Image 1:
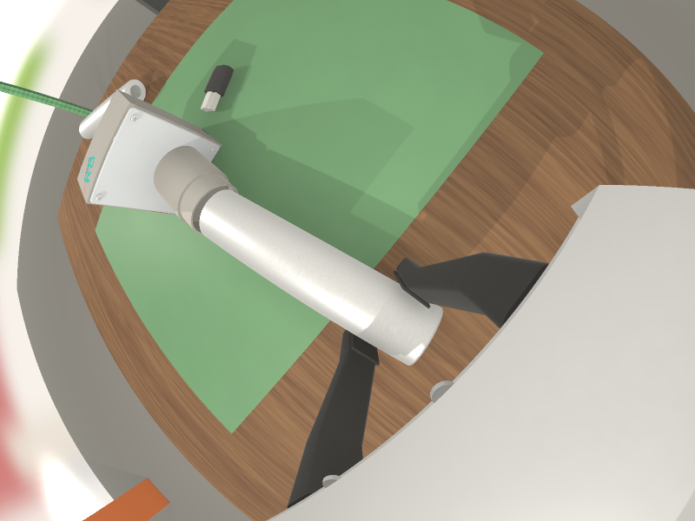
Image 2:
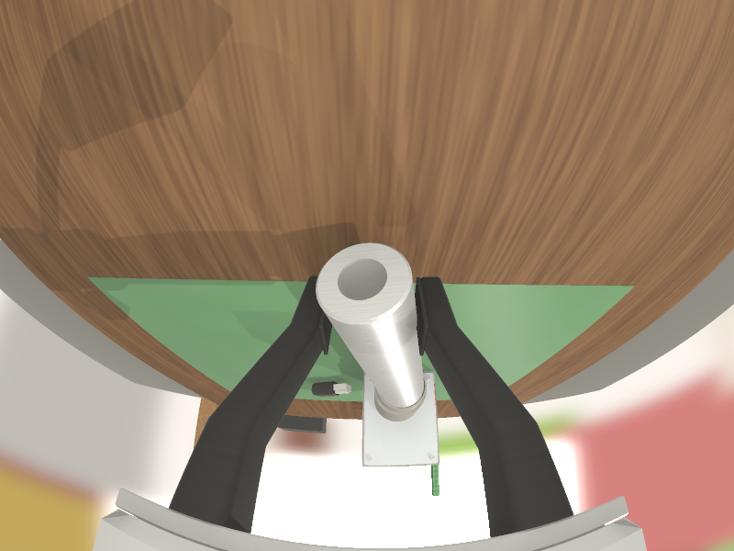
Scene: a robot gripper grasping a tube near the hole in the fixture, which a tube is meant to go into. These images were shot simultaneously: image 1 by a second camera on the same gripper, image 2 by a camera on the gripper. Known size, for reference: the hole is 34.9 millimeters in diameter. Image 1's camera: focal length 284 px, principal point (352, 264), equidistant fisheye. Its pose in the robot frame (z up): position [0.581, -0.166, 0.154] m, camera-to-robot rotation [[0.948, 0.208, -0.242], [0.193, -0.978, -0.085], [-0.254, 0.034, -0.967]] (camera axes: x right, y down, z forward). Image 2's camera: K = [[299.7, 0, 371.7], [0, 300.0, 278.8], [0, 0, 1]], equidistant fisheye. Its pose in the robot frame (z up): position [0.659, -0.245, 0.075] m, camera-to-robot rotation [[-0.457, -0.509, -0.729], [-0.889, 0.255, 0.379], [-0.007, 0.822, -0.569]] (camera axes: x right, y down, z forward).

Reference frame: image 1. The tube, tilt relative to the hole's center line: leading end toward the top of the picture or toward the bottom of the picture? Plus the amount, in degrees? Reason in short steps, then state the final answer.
Leading end at (219, 214)
50 mm back along its center line: (281, 252)
If it were straight, that would be at (273, 265)
The difference has a component of 15.0 px toward the top of the picture
At about 1.86 px/mm, that's 15.0 / 1.86 = 8.1 mm
Its back end leans asin(8.1 / 50) = 9° that way, so its leading end points toward the bottom of the picture
Answer: Down, 9°

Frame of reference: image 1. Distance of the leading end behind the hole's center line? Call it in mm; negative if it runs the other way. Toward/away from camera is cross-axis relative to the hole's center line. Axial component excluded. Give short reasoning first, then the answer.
Image 1: leading end at (219, 214), hole at (215, 210)
Image 2: leading end at (401, 385), hole at (401, 385)
Let g be the gap along the axis, d the offset away from image 1's camera, and s the offset downward in image 1
s ≈ 0.0 mm
In image 1 it looks 3.6 mm out along the axis: 0.79 g + 0.62 d = 3.6
In image 2 it looks -0.4 mm out along the axis: 0.26 g + 0.96 d - 0.04 s = -0.4
Solving: g = 6.2 mm, d = -2.1 mm
Answer: -2.1

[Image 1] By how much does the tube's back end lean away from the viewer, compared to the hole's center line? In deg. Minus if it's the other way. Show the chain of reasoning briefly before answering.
If it were straight, the tube would be seen about 53° from end-on
It's seen about 50° from end-on
Its back end leans 53 - 50 = 3° toward the viewer, so its leading end points away from the viewer
Answer: -3

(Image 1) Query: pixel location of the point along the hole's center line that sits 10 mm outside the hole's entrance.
(224, 218)

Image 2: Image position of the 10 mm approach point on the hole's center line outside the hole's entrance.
(403, 381)

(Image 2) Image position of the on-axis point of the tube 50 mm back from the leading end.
(393, 364)

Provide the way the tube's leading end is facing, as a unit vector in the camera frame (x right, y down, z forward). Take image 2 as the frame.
[0.18, 0.57, 0.80]

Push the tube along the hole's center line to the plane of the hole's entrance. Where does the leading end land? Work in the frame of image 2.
(400, 388)

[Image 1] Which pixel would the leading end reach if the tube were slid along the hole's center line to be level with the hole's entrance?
(214, 208)
